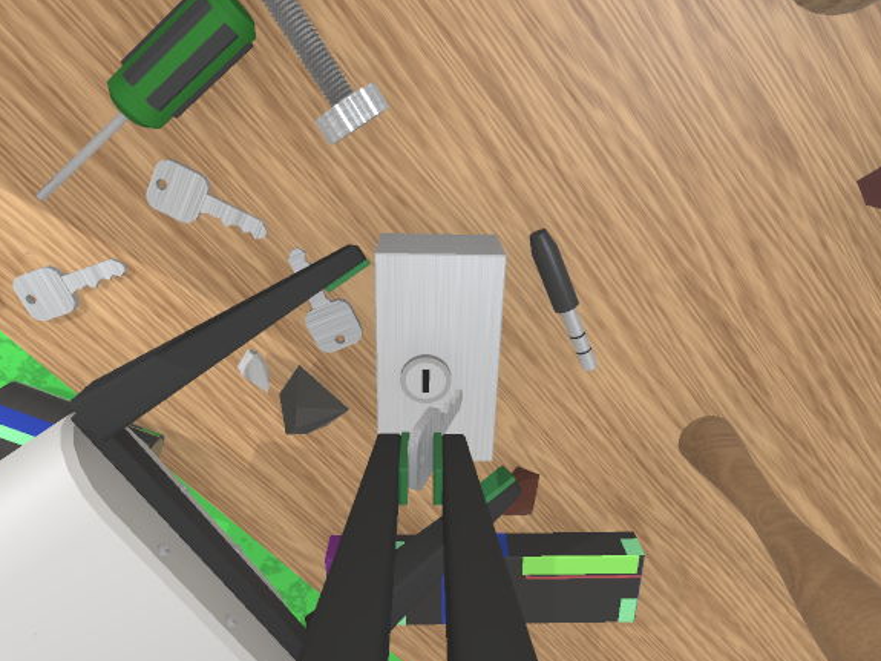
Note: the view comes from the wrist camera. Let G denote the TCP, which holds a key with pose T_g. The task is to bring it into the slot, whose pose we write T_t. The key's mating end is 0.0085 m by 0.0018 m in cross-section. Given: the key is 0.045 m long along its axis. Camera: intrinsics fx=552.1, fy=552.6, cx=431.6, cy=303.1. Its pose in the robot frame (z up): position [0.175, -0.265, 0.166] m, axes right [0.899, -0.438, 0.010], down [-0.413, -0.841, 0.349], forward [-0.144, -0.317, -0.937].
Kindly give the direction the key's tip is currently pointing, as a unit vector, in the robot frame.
[0.30, -0.18, -0.94]

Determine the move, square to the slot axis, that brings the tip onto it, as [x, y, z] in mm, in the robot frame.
[-10.9, 4.9, 0.0]

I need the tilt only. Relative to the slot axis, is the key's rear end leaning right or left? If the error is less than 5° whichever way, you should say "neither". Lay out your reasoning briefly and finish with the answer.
Tip at (460, 393)
30 mm back along its center line: (430, 439)
If it were straight, that would be at (466, 445)
The difference has a component of 35.3 px left
At about 3.4 px/mm, that's 35.3 / 3.4 = 10.4 mm
Its rear end leans asin(10.4 / 30) = 20° that way, so its tip points right
=> left

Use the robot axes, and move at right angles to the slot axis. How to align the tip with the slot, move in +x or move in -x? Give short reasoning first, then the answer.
Move right ≈ -11.9 mm, along [0.92, -0.39, 0.00]
Move away from the camera ≈ -0.3 mm, along [-0.39, -0.92, 0.00]
x: -11.9 × 0.92 + -0.3 × -0.39 = -10.8 mm
=> -x

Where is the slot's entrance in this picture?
(425, 380)

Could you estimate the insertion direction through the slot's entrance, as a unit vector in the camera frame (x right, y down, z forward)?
[-0.01, -0.35, 0.94]

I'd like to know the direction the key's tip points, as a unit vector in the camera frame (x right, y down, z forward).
[0.34, -0.30, 0.89]

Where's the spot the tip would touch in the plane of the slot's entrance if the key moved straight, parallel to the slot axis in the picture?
(458, 379)
